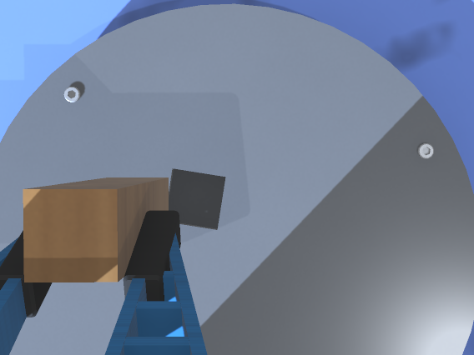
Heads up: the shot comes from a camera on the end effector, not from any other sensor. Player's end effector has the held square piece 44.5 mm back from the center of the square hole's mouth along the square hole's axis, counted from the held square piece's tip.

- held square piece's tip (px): (137, 208)
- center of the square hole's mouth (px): (194, 199)
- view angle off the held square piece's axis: 10 degrees
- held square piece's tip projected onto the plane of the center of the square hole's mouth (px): (164, 197)
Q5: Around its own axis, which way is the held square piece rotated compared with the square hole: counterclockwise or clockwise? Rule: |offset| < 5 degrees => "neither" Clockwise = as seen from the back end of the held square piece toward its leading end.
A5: counterclockwise
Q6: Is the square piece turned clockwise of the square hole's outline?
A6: No.
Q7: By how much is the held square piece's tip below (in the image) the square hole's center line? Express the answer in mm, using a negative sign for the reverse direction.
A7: -0.5
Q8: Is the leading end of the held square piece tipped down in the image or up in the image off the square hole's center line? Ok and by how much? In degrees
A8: 0 degrees
